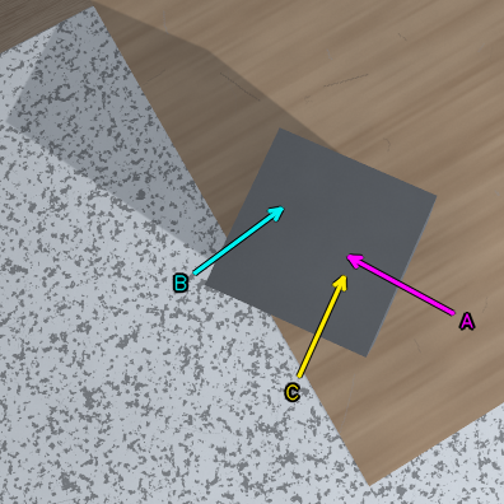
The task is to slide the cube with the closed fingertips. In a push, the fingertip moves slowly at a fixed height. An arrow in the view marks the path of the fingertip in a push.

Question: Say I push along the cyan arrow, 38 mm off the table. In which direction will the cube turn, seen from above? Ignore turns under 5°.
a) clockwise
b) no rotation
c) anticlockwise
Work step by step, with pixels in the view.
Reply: The push goes from (195, 272) to (280, 209).
In the view, it goes mostly right.
The center of mass is at (332, 248).
The push's line passes above the center of mass.
Pushing right, above the center of mass, turns it clockwise.
Answer: a
